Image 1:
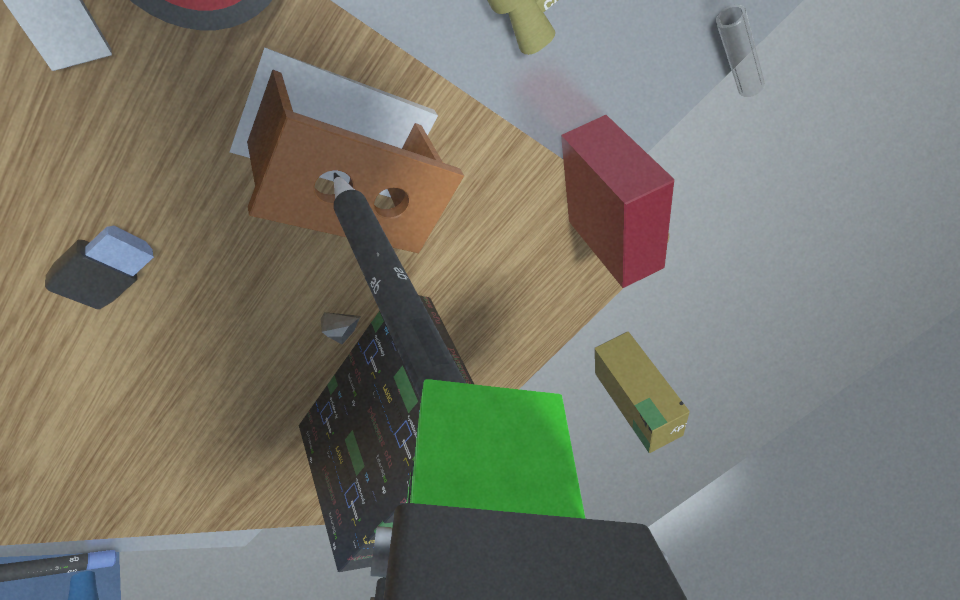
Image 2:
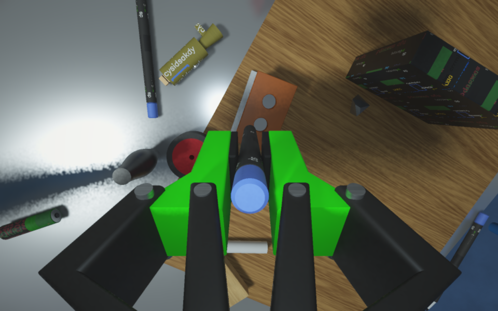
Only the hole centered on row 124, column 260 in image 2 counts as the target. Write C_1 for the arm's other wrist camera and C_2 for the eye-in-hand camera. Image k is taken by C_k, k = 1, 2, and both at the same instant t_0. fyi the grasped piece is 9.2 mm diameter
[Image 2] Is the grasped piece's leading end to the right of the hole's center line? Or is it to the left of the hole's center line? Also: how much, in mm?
Left, 10 mm

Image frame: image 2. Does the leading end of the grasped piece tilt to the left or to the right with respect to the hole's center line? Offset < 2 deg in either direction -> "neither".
Right

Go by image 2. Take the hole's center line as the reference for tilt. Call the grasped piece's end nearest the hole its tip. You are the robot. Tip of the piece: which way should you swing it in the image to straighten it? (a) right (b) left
b

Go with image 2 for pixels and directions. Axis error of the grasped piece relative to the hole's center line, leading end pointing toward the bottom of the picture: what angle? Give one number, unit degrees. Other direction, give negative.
2

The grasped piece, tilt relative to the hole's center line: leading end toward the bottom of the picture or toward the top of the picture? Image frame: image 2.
Down

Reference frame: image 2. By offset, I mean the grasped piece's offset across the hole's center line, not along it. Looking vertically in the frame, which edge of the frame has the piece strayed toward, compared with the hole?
The bottom edge

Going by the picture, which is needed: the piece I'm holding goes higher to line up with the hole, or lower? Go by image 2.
higher
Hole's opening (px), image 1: (334, 187)
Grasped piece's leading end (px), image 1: (334, 173)
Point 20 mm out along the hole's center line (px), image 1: (347, 226)
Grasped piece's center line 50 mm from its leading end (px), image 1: (384, 273)
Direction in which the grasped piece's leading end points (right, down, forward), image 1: [-0.40, -0.62, 0.68]
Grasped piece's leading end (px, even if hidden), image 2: (249, 128)
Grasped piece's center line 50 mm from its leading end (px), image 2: (249, 137)
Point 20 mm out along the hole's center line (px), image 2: (264, 128)
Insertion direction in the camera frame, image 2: [-0.09, -0.26, 0.96]
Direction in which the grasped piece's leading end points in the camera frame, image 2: [0.00, -0.22, 0.97]
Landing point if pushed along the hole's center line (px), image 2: (249, 126)
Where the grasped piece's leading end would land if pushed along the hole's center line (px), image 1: (330, 159)
